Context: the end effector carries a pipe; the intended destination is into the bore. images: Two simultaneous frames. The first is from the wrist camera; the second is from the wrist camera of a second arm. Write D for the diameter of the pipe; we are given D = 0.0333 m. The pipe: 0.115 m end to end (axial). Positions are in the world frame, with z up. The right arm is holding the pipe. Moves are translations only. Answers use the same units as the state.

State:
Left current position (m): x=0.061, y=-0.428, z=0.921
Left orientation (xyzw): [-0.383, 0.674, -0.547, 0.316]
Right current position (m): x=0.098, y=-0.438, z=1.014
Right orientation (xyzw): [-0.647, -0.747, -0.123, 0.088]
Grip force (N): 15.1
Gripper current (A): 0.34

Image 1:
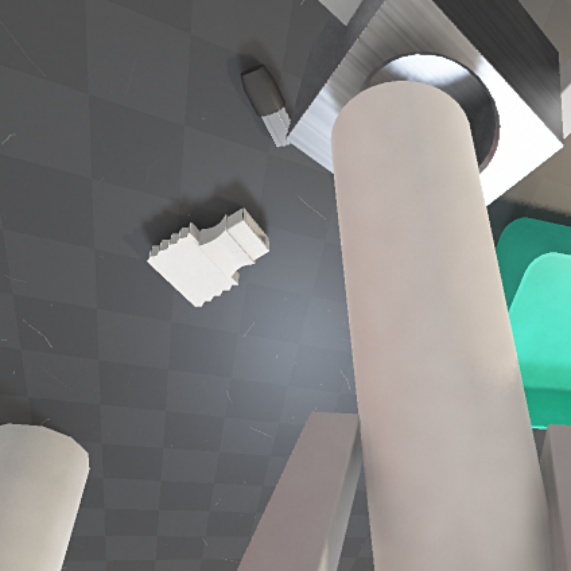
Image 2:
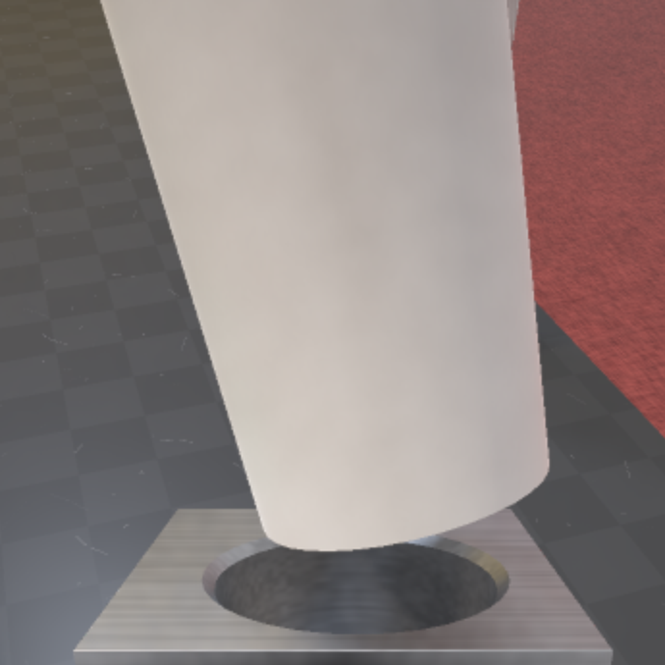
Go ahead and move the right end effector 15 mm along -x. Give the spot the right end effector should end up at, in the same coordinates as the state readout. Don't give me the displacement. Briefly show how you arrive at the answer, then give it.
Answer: Now at x=0.098, y=-0.438, z=1.014
Move by x=-0.015, y=0.000, z=0.000
x: 0.098 - 0.015 = 0.083
y: -0.438 + 0.000 = -0.438
z: 1.014 + 0.000 = 1.014
Answer: x=0.083, y=-0.438, z=1.014
